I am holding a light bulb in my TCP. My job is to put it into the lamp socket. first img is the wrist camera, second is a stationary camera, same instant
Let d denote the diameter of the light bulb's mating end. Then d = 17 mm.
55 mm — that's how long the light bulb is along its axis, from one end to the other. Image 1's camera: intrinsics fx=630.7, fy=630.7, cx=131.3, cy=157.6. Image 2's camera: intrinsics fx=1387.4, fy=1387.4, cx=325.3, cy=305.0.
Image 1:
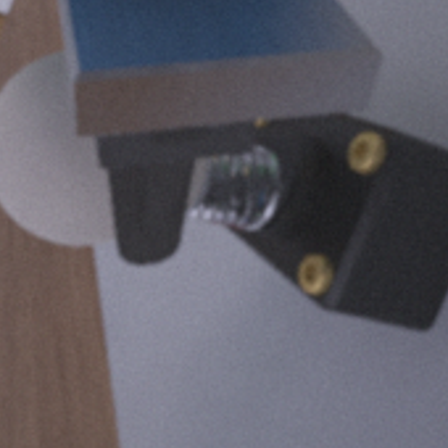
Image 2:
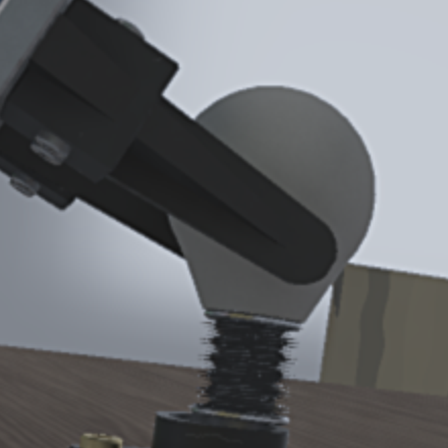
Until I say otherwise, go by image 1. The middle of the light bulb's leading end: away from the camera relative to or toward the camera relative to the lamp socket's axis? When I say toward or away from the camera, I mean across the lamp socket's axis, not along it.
away

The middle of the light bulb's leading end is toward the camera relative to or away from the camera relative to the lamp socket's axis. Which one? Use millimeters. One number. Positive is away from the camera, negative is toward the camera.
1

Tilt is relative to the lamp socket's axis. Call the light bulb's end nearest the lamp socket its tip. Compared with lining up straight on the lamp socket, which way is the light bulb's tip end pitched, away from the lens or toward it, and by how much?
Away from the lens, 2°

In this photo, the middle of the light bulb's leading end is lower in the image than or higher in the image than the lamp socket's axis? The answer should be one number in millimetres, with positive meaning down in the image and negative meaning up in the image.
3

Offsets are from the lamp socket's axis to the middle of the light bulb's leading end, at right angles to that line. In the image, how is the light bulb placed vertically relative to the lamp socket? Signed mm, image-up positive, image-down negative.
-3 mm

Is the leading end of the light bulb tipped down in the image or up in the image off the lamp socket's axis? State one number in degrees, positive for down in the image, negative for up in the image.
-2

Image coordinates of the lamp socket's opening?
[266, 177]

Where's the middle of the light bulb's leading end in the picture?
[257, 190]

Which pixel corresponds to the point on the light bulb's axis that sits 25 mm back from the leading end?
[146, 163]

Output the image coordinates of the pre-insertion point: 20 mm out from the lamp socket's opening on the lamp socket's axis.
[178, 151]

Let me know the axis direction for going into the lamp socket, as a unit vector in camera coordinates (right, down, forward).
[0.90, 0.26, 0.34]

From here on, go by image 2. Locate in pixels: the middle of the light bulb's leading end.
[239, 419]

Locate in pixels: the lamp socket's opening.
[222, 421]

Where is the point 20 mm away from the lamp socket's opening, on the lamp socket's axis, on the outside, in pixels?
[239, 298]

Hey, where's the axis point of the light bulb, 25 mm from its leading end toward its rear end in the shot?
[260, 267]

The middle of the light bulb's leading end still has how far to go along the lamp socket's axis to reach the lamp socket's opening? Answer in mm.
1 mm

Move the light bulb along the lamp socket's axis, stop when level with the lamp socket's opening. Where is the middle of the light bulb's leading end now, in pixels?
[238, 422]

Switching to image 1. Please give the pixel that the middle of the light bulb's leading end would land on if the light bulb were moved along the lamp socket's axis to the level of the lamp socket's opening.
[260, 190]

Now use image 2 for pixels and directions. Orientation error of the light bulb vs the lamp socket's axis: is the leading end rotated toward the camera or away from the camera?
toward

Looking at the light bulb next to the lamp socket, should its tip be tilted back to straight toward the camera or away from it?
Its tip should be tilted back away from the camera.

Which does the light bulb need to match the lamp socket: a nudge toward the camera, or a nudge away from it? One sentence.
It needs a nudge toward the camera.

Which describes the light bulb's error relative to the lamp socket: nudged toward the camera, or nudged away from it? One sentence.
It's nudged away from the camera.
